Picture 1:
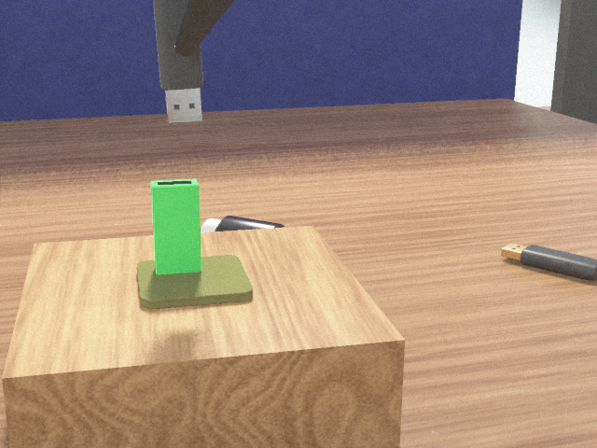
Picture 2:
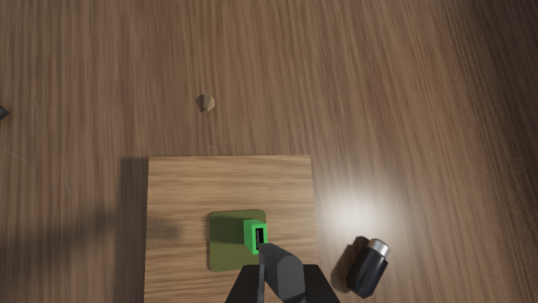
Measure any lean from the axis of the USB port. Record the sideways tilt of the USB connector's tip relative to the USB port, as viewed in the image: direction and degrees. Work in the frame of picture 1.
Right, 3°
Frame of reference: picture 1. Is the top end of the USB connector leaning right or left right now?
Left
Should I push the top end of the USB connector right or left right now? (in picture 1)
Right
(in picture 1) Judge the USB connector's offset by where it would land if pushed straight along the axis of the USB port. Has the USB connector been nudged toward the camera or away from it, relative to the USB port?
Toward it
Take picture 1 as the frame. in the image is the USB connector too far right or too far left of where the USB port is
too far right
